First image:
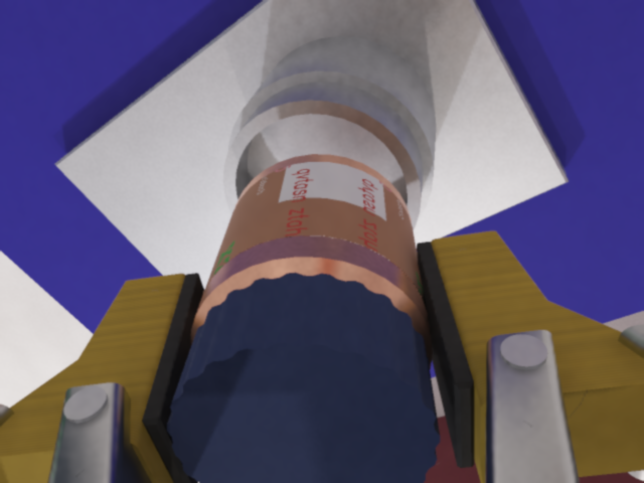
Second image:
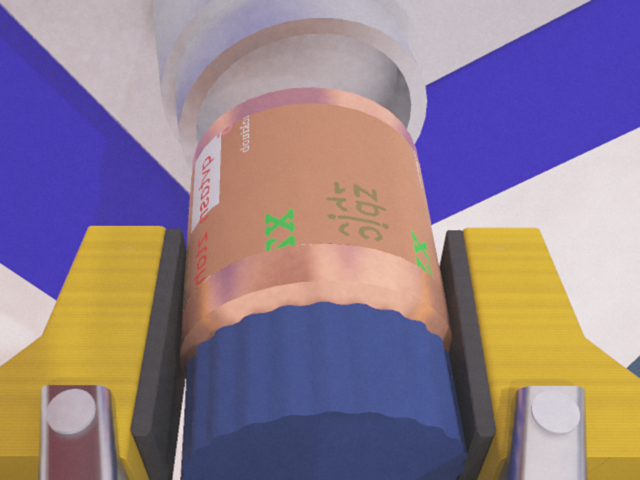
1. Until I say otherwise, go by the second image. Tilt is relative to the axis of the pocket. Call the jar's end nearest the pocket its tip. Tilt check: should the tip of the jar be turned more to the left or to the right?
left
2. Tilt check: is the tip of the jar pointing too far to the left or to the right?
right
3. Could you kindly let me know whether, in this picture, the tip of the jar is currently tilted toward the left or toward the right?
The tip is tilted toward the right.
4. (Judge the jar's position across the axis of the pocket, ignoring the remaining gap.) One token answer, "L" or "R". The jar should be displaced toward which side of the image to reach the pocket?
R
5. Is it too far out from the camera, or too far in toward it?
Too far in toward the camera, 2 mm.
